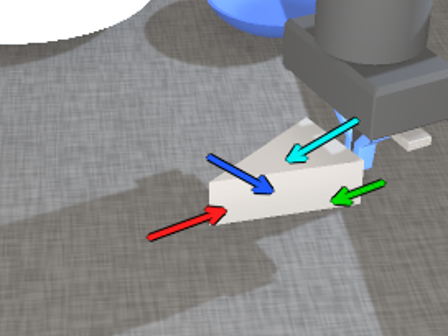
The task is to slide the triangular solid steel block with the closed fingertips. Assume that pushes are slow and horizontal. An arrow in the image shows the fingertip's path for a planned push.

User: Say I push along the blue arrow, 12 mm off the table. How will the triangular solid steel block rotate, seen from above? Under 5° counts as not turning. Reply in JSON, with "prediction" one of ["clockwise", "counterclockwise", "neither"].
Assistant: {"prediction": "counterclockwise"}
